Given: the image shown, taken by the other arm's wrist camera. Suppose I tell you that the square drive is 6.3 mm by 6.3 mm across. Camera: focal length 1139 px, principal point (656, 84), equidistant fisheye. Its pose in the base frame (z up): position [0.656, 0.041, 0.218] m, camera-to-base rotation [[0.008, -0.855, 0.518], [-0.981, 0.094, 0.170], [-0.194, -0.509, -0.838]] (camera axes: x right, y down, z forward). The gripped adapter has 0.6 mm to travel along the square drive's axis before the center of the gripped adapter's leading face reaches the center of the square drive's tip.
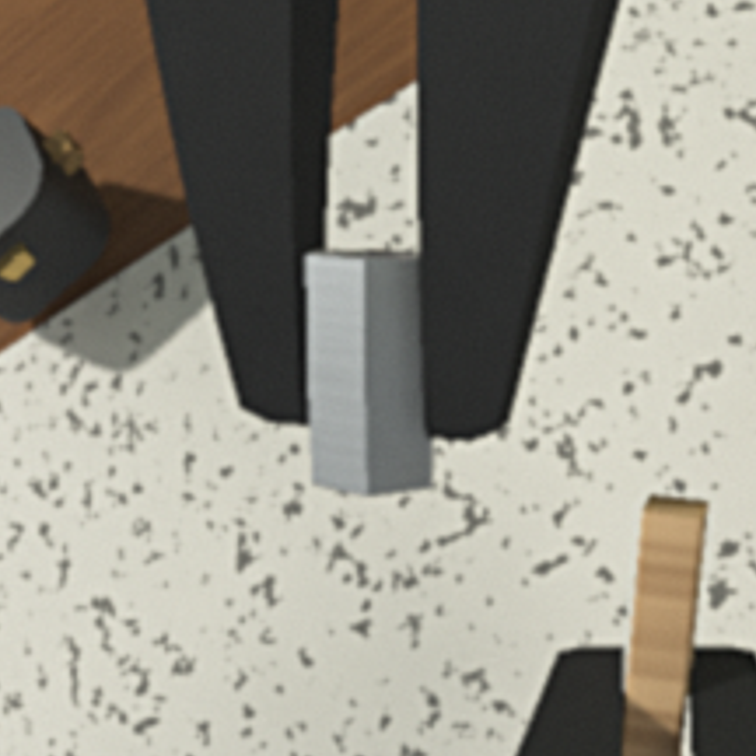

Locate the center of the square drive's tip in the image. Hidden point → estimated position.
(676, 505)
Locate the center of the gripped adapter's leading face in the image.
(374, 479)
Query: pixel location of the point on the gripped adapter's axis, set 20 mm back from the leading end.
(371, 287)
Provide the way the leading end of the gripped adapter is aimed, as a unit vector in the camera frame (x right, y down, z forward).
[-0.01, 1.00, -0.07]
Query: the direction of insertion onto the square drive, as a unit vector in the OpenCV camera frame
[-0.08, 1.00, -0.05]
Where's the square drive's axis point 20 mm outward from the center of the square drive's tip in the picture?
(693, 319)
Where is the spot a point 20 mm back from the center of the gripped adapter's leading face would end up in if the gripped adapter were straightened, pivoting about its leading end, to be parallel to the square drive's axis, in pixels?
(384, 289)
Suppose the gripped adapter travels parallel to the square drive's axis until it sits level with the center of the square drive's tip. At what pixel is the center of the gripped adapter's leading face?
(374, 485)
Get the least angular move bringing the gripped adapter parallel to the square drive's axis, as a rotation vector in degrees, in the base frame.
[2, -1, -4]
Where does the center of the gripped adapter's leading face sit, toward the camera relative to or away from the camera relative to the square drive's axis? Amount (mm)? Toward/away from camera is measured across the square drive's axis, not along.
Toward, 0.8 mm
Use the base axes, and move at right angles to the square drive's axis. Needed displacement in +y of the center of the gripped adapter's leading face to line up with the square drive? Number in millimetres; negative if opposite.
-29.4
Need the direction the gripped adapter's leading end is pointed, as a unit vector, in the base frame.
[-0.89, 0.09, -0.45]
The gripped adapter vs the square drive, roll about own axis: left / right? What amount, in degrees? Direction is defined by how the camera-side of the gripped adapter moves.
Left, 14.1 degrees
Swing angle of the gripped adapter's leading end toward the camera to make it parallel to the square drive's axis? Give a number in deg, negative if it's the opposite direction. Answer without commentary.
-1.8
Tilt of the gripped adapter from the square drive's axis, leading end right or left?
Right
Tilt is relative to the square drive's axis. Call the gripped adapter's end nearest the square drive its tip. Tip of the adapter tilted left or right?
Right
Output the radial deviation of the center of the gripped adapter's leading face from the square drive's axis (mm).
31.2 mm
